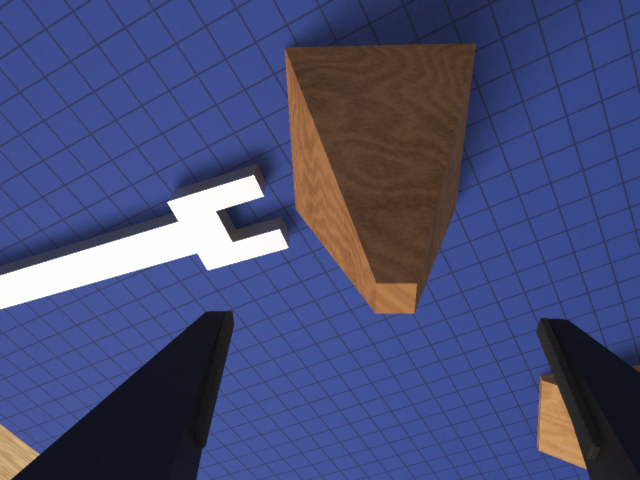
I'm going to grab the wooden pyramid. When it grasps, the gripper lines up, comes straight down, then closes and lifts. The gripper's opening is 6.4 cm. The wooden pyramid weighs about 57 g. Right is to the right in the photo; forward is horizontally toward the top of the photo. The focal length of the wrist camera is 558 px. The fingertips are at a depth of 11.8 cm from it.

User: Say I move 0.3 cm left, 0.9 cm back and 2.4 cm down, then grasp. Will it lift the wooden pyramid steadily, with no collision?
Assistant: No
